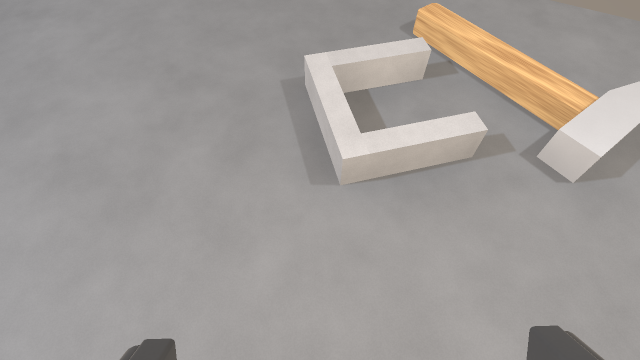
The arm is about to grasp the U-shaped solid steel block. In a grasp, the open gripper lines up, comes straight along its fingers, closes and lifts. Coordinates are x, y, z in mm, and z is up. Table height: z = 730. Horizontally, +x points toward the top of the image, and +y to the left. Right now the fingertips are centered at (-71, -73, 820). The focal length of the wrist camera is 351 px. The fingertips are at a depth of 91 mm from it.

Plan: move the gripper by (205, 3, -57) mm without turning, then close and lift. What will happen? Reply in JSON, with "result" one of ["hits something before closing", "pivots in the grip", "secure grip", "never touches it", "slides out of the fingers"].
{"result": "never touches it"}

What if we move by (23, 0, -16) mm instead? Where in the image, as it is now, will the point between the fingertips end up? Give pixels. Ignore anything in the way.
(346, 285)

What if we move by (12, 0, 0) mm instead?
(351, 306)
